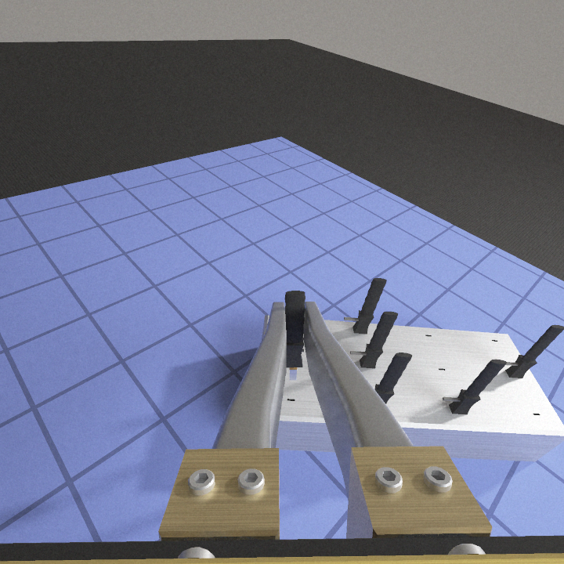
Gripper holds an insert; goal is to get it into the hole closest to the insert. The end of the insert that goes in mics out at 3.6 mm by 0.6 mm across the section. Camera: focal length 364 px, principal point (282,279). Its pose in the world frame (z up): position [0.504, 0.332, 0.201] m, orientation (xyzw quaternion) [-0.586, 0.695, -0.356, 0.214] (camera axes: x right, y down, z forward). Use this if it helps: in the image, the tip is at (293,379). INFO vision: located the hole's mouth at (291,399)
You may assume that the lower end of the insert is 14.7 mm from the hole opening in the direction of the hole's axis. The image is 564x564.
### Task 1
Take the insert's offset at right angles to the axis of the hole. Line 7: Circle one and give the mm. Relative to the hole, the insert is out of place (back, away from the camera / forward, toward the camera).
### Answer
Back, away from the camera, 2 mm
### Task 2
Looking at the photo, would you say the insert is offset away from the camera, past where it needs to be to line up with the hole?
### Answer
Yes
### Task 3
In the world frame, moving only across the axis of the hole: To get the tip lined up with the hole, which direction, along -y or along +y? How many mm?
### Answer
-y, 1 mm
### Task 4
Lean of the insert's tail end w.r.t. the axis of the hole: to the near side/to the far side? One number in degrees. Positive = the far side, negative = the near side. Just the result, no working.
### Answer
+2
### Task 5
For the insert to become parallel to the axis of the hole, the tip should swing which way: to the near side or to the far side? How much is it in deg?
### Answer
far side, 2°
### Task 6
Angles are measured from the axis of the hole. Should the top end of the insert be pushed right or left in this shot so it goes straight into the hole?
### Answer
Right.
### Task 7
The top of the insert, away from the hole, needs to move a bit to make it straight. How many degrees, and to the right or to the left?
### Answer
8° to the right
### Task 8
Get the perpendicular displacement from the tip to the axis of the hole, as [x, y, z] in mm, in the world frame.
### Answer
[-2.4, -0.5, 0.0]
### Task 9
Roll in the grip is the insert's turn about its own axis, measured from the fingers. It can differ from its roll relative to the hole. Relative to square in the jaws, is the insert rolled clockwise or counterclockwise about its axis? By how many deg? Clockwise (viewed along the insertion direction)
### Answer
Unclear from this view: probably between 30° clockwise and 7° counterclockwise. A closer look or another angle would help.
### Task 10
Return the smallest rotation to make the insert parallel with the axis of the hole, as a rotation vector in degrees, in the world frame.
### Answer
[6, -5, 0]
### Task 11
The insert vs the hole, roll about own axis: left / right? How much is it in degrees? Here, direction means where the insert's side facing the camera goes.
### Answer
Hard to tell from this view: probably between 6° left and 31° right. I'd look again from closer, or from another side.
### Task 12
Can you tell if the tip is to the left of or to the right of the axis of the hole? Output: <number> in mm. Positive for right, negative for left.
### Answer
-2
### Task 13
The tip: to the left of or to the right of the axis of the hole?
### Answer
left
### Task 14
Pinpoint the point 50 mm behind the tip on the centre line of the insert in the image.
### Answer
(295,302)
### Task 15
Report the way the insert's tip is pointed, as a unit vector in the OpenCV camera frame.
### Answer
[0.00, 0.80, 0.61]
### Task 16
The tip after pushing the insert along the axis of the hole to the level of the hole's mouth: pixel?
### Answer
(289,395)
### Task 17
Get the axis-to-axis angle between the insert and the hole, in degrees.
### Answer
8°
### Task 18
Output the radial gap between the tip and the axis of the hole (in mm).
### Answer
2 mm
